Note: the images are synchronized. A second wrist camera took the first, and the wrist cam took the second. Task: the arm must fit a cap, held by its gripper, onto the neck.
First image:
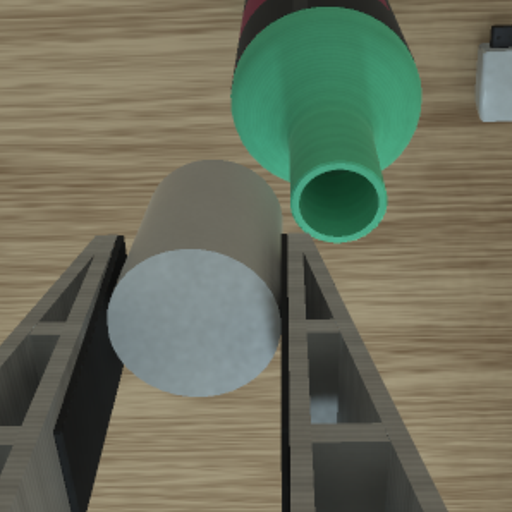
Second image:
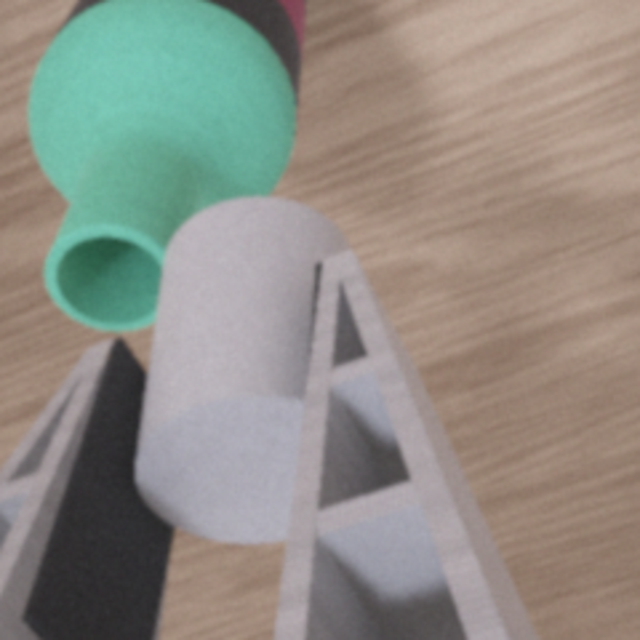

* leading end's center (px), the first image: (215, 220)
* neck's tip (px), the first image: (338, 204)
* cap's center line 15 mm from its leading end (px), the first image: (204, 275)
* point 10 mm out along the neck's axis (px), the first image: (343, 242)
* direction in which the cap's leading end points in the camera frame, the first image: [0.01, -0.32, 0.95]
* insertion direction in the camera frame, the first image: [0.00, -0.43, 0.91]
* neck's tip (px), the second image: (111, 281)
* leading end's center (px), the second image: (259, 268)
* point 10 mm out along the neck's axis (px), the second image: (92, 339)
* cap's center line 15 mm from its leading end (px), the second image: (257, 378)
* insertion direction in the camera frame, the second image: [-0.01, -0.47, 0.88]
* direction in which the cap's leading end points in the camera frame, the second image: [-0.06, -0.56, 0.83]
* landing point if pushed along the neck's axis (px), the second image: (264, 234)
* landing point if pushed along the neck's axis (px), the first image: (218, 197)
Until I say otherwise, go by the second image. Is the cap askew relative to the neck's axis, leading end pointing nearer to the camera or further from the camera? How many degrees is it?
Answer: nearer, 5°
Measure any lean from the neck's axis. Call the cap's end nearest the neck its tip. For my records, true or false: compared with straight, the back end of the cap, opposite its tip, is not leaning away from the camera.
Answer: False
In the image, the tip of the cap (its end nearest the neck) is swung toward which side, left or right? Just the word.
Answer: left
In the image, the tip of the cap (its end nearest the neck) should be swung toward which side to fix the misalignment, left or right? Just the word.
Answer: right
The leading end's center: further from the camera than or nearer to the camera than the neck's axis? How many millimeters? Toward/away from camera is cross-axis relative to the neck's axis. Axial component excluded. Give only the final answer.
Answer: nearer, 10.9 mm
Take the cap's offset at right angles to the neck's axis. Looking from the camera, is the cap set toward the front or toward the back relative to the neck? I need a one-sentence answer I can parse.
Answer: It is set toward the front.
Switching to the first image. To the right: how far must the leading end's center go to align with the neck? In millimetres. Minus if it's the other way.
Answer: 19.0
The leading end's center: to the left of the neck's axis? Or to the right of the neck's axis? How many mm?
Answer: left, 19.0 mm
